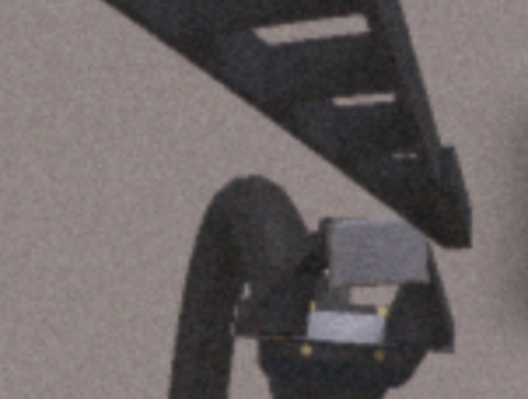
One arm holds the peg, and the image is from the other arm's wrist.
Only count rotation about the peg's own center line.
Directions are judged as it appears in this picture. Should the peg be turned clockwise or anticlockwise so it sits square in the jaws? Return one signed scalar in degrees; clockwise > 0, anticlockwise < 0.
8
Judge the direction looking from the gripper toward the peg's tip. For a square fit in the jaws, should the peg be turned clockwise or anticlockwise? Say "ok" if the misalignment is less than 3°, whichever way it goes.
anticlockwise
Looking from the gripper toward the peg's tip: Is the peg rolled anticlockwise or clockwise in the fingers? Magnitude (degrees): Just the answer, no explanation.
clockwise, 8°
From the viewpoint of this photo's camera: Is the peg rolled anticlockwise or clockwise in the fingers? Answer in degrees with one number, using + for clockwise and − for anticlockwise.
-8
